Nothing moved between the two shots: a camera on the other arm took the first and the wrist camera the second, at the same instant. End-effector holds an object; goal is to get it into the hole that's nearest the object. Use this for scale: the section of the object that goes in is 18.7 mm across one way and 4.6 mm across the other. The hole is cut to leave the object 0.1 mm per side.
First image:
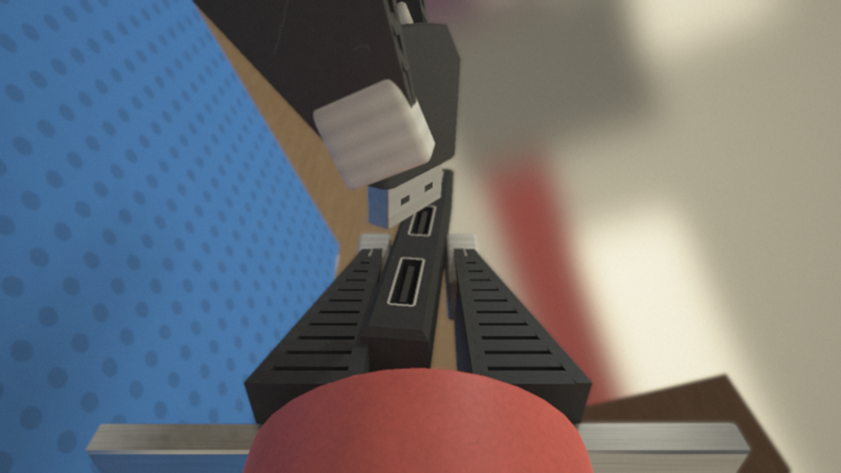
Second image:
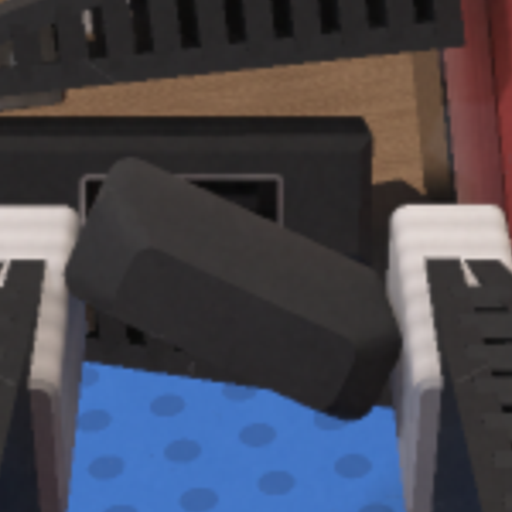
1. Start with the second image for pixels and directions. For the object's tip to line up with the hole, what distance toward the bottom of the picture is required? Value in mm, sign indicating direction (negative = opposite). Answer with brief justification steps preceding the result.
Tip at (234, 237), hole at (182, 203)
Gap along the axis ≈ 19.2 mm
Pushed straight in, it lands at (234, 199)
Its miss has a component of 4.4 px toward the top of the picture
Scale that way ≈ 9.99 px/mm
Offset = 4.4 / 9.99 = 0.4 mm
So: 0.4
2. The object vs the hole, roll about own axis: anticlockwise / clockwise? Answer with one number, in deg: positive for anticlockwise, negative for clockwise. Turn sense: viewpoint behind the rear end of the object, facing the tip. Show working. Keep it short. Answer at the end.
Across its tip, its midline runs from (138, 192) to (329, 282)
Matched to the hole, that would run from (128, 238) to (340, 237)
So it's rolled about 26° clockwise
So: -26
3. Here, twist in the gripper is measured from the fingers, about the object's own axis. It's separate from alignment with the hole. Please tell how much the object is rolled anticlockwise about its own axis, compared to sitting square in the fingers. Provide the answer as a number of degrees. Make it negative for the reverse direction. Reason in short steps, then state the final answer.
Across its tip, its midline runs from (138, 192) to (329, 282)
Square in the fingers, that would run from (128, 238) to (340, 237)
So it's rolled about 26° clockwise
So: -26
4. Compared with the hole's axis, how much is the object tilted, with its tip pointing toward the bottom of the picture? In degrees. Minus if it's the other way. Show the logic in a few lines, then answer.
Tip at (234, 237)
30 mm back along its center line: (234, 318)
If it were straight, that would be at (234, 321)
The difference has a component of 2.7 px toward the top of the picture
At about 13.57 px/mm, that's 2.7 / 13.57 = 0.2 mm
Its rear end leans asin(0.2 / 30) = 0° that way
So: 0
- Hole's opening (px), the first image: (407, 280)
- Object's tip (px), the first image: (406, 210)
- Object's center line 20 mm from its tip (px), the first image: (408, 106)
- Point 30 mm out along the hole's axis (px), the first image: (408, 148)
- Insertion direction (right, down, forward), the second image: [-0.03, -0.19, 0.98]
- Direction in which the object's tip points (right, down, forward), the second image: [-0.03, -0.19, 0.98]
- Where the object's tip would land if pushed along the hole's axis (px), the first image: (406, 292)
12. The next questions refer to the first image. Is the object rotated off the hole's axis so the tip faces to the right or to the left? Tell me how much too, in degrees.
0 deg
